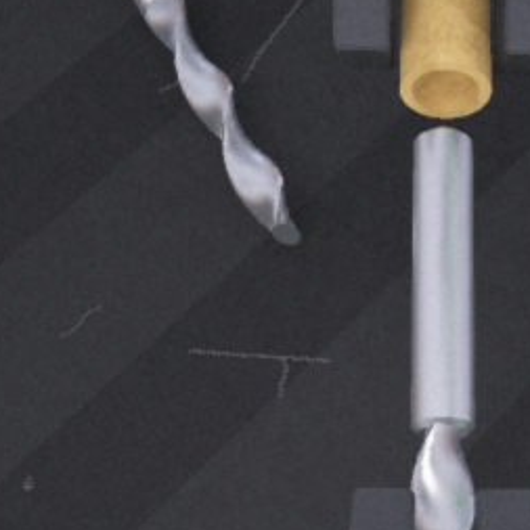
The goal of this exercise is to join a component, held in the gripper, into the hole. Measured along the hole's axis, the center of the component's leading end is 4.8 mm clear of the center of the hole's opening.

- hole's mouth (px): [445, 91]
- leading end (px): [443, 140]
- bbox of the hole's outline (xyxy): [411, 69, 479, 111]
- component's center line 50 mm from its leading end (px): [442, 496]
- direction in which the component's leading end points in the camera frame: [-0.01, -0.96, 0.29]
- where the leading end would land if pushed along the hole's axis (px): [443, 110]
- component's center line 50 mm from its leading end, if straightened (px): [442, 496]

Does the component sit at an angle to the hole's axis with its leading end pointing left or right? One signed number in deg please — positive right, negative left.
0

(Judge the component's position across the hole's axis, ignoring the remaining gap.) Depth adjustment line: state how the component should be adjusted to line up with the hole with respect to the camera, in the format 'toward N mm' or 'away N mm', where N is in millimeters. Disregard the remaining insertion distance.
toward 4.2 mm

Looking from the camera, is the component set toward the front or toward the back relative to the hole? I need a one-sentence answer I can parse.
It is set toward the back.
